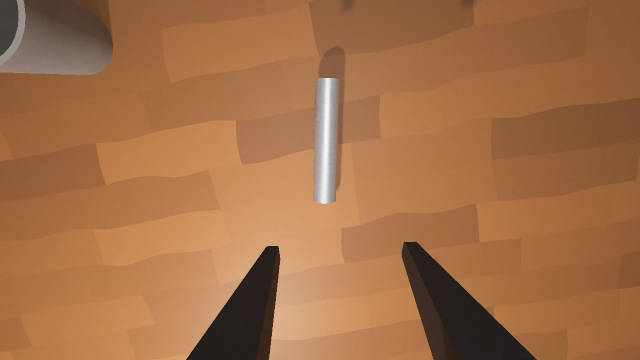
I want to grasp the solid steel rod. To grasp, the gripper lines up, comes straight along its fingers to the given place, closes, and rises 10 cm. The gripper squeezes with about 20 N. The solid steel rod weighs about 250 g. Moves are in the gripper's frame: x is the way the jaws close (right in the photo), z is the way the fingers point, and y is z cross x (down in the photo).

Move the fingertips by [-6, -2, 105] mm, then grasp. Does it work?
Yes

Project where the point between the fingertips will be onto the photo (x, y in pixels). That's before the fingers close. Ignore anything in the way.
[323, 153]

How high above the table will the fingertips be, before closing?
11 mm

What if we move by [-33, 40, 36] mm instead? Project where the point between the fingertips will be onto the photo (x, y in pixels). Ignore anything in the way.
[288, 252]

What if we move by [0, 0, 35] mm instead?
[336, 207]
